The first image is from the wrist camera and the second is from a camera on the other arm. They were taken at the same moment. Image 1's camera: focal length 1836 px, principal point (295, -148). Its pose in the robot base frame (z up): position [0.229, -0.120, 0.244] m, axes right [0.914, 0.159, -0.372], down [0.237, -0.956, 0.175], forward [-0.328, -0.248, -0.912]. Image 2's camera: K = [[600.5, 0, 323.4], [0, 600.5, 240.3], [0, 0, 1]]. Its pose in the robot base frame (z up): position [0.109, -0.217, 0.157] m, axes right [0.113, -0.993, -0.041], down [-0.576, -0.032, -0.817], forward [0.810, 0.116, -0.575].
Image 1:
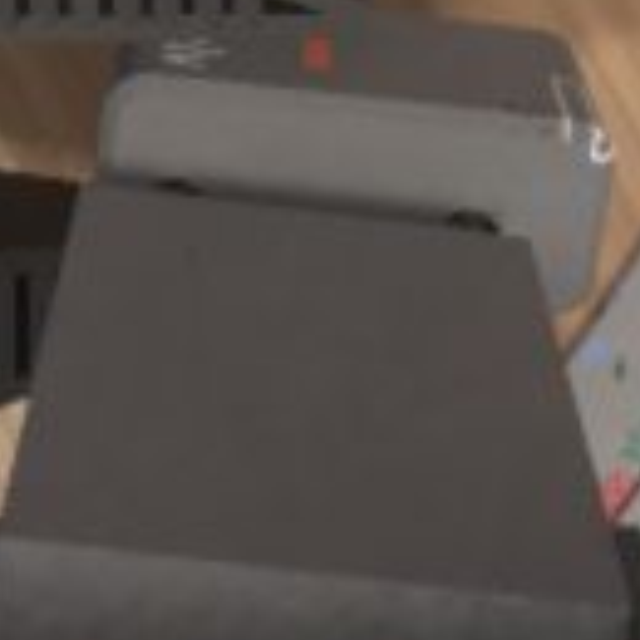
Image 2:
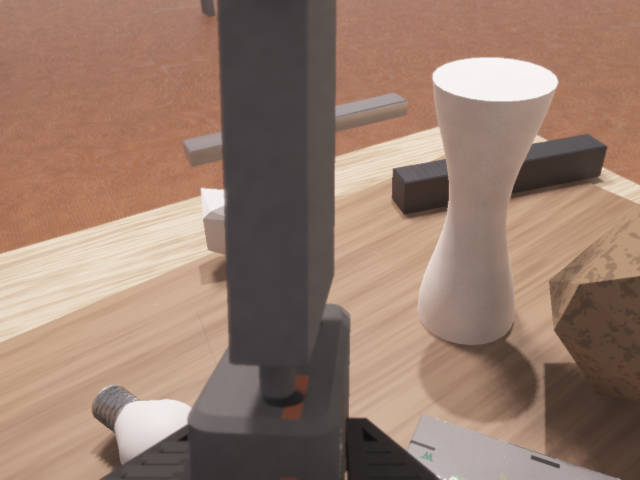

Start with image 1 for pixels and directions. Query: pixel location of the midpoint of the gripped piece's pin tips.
(299, 226)
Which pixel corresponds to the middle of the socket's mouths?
(321, 223)
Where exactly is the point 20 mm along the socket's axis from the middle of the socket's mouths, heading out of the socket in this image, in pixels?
(324, 323)
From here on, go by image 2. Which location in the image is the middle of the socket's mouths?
(296, 354)
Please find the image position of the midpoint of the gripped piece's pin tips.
(292, 350)
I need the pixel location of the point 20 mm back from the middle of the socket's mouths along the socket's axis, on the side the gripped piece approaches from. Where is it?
(295, 240)
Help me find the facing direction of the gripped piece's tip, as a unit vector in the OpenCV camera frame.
[0.00, 0.98, 0.22]
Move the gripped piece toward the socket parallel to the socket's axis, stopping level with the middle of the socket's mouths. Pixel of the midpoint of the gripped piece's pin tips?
(293, 359)
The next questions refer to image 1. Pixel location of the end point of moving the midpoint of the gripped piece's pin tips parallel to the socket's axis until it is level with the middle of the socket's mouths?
(299, 219)
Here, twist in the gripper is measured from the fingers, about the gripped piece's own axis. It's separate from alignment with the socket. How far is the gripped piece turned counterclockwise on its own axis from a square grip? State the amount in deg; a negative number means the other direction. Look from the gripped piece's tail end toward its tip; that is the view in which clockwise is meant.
-7
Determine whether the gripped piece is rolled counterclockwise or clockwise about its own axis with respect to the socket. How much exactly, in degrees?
clockwise, 1°
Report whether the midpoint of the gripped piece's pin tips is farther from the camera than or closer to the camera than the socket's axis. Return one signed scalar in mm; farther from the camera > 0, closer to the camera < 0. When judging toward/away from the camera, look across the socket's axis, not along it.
-0.6
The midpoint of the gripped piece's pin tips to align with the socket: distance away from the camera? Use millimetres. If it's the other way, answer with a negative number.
0.6
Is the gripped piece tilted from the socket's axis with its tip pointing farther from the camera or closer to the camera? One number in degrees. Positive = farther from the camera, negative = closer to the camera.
0
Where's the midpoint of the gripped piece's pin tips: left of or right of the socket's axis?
left
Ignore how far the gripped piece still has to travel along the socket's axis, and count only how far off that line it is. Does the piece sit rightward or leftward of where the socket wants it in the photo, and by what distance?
Leftward, 2.2 mm
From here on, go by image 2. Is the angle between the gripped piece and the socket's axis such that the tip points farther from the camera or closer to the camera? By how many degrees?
0°
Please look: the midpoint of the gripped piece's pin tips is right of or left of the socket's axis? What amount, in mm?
left, 0.5 mm
